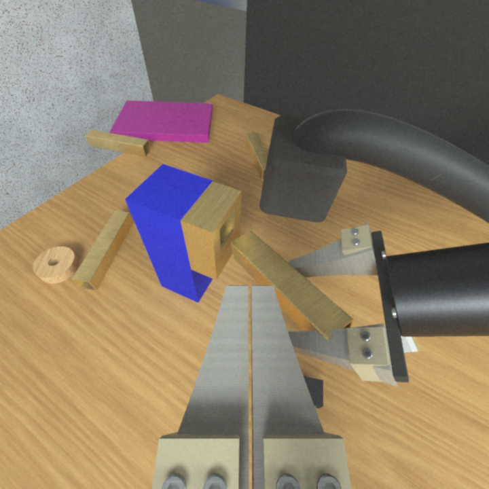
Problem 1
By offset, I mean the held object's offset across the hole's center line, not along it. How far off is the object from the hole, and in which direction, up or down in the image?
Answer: 7.4 mm down

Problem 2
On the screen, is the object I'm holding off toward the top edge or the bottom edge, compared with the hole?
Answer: bottom

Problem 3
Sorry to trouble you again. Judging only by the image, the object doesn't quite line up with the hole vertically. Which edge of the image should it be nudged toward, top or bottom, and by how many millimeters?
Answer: Top, 7.4 mm

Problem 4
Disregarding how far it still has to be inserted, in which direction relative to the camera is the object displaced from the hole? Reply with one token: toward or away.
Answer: away

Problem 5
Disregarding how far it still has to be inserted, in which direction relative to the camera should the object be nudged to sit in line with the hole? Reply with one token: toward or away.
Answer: toward

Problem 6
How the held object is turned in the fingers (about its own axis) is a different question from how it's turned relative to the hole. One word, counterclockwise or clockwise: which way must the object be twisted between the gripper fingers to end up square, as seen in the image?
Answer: counterclockwise

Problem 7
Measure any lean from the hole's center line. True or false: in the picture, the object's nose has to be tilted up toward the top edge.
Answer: False

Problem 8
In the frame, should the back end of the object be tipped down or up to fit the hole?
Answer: up

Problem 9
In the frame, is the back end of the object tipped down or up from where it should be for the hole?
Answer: down

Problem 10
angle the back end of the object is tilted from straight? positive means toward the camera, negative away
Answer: +30°

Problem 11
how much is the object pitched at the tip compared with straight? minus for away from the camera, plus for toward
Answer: -30°
